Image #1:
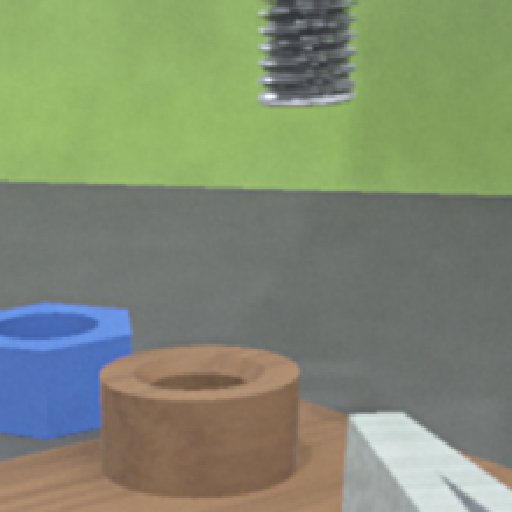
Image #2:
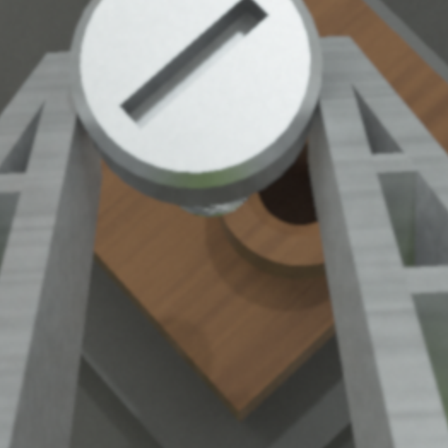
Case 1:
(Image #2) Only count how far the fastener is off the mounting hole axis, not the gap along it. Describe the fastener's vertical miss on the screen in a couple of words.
Too far down

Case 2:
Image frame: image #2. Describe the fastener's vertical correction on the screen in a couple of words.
Move it up

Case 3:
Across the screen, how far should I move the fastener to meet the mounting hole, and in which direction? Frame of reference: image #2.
12.4 mm to the right

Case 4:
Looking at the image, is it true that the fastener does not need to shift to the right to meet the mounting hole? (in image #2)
No
